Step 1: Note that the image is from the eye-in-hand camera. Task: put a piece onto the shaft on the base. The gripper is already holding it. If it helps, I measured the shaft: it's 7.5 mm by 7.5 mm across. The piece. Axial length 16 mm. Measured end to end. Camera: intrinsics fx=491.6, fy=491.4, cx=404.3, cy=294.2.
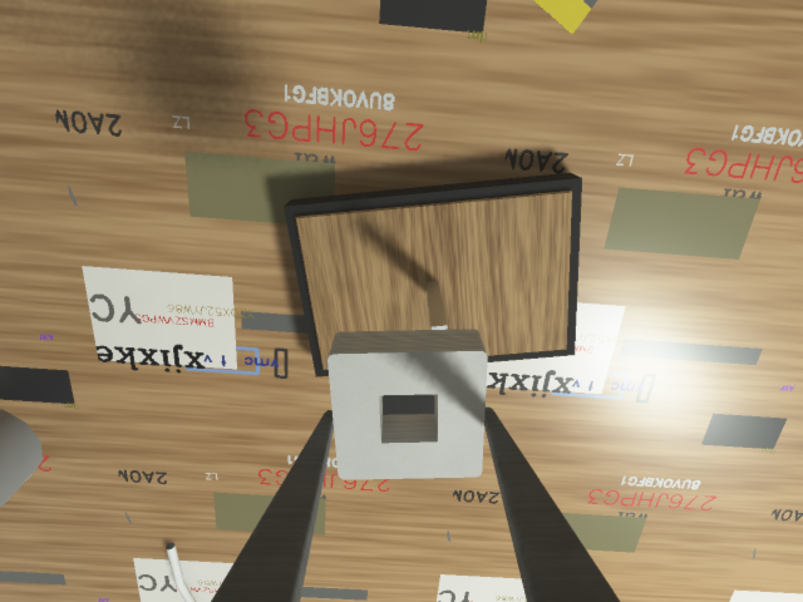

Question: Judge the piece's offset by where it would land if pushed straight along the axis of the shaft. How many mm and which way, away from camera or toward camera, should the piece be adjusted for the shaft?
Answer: 7.8 mm away from the camera.
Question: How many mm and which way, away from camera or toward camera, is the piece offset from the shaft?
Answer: 7.8 mm toward the camera.
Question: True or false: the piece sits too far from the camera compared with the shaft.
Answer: False
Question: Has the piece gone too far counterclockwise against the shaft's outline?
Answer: No
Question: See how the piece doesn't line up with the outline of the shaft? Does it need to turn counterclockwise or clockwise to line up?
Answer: counterclockwise
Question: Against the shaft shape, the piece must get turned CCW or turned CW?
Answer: CCW
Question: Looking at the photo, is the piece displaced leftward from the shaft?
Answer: Yes
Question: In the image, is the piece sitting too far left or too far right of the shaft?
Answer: Left
